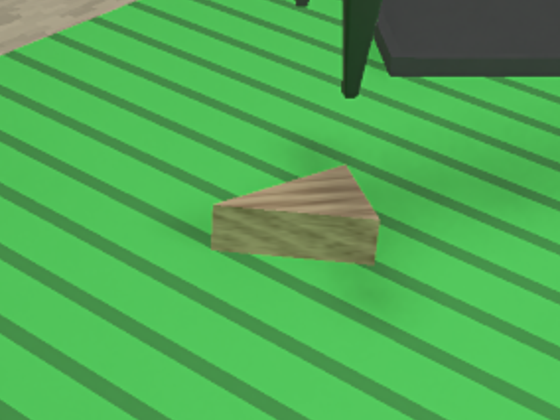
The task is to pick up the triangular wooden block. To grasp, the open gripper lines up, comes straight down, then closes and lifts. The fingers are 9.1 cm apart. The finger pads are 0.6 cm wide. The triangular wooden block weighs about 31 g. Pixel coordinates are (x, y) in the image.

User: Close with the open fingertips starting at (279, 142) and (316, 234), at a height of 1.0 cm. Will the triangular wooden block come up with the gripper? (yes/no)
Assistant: no
